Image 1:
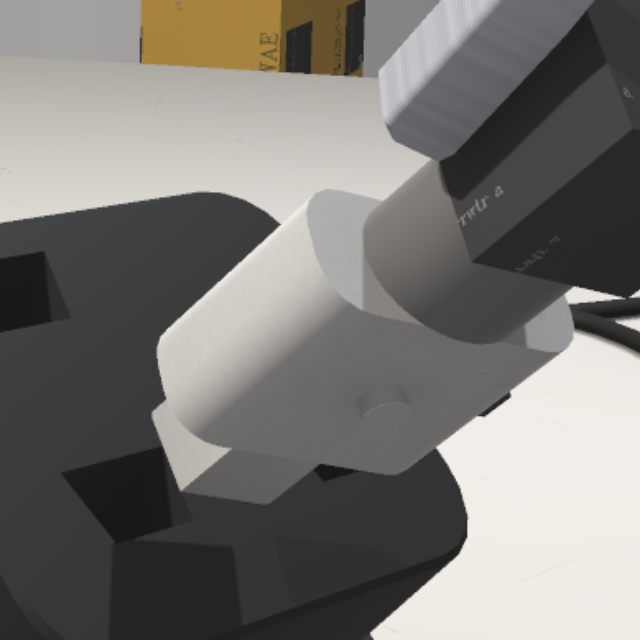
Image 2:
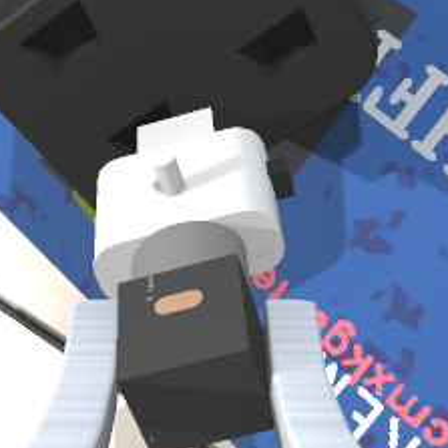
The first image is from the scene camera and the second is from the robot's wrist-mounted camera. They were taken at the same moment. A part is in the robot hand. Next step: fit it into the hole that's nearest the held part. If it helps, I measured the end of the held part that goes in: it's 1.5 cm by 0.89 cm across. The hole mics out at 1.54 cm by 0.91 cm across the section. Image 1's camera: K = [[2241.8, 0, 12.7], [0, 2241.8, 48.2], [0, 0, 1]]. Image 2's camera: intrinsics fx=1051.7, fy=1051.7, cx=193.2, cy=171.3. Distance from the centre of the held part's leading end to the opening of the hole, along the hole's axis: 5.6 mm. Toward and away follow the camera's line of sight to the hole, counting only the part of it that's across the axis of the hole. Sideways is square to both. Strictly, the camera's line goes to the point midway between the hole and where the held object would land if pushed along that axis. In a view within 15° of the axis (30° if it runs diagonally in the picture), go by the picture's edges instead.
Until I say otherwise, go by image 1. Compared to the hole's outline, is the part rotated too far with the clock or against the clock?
with
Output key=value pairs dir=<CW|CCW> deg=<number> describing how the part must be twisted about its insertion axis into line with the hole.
dir=CCW deg=21
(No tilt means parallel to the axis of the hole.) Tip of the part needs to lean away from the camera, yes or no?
No
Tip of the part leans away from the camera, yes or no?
Yes
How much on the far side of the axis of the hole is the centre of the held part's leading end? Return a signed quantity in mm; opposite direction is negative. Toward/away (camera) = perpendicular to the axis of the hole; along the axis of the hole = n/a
+6
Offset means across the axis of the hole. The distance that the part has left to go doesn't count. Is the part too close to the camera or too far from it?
Too far
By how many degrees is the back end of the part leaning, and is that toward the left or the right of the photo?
5°, toward the right.
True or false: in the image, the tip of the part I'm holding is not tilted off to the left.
False
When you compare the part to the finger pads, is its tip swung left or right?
left
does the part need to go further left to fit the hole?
yes
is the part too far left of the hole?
no
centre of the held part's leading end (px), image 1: (214, 462)
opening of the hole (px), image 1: (133, 495)
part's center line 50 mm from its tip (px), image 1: (522, 205)
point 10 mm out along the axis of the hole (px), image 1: (183, 442)
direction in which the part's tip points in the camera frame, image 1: [-0.51, 0.59, 0.63]
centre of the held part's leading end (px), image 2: (180, 134)
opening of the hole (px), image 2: (149, 136)
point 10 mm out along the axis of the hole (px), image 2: (147, 160)
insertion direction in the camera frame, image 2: [0.00, -0.51, 0.86]
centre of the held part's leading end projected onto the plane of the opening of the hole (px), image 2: (180, 121)
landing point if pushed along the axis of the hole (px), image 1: (186, 490)
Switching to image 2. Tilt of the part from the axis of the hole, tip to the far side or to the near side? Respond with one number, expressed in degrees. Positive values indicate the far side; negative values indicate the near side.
-4
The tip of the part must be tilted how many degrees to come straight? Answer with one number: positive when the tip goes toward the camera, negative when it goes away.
-4°
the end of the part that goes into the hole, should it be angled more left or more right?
right
